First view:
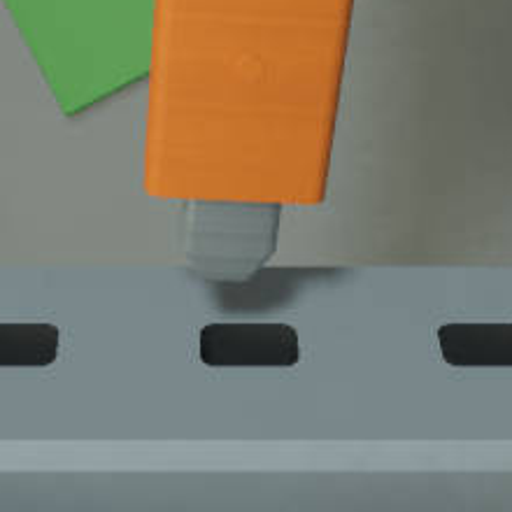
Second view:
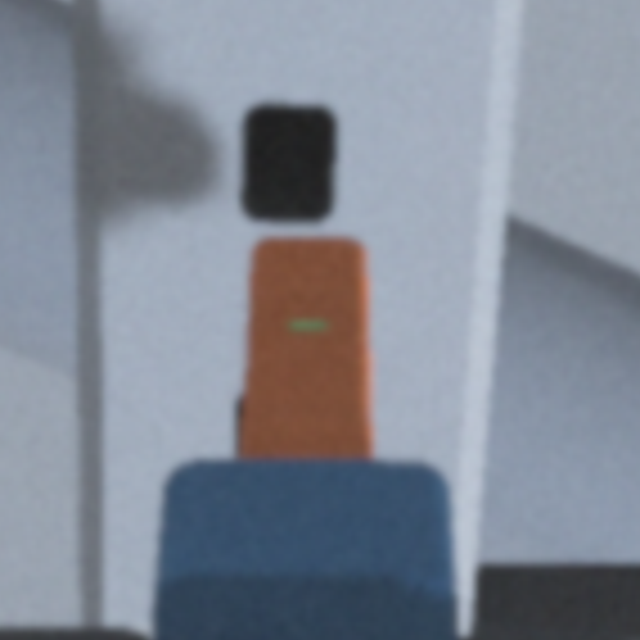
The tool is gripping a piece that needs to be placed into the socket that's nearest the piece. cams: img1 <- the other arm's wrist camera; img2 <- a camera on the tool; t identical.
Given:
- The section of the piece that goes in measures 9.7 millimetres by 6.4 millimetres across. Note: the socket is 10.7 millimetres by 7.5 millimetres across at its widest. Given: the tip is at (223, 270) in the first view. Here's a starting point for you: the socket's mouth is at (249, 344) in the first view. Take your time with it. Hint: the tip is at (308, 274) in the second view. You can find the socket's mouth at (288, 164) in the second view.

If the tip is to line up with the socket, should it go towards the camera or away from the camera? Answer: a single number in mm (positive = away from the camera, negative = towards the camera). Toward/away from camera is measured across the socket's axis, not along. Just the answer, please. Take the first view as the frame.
1.6
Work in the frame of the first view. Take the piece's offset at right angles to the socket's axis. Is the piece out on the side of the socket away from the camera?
No
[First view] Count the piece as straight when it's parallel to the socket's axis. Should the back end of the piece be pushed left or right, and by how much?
Left, 4°
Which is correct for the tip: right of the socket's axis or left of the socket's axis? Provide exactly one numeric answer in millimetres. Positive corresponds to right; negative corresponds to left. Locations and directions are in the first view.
-2.9
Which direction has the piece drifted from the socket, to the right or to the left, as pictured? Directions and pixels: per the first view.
It has drifted to the left.
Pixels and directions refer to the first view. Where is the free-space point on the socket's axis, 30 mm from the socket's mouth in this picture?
(256, 104)
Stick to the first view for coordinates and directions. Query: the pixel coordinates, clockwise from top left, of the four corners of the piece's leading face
(197, 259), (248, 262), (250, 281), (198, 279)
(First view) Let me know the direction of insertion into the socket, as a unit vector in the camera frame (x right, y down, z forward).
[-0.01, 0.81, 0.58]
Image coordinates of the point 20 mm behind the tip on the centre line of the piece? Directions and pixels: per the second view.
(307, 410)
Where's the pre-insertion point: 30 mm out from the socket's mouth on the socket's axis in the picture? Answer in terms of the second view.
(291, 382)
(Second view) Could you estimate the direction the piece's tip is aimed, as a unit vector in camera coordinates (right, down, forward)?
[-0.02, -0.50, 0.86]
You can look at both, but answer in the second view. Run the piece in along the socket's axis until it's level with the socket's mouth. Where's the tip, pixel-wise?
(307, 198)
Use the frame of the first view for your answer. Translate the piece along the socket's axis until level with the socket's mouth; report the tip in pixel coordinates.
(222, 353)
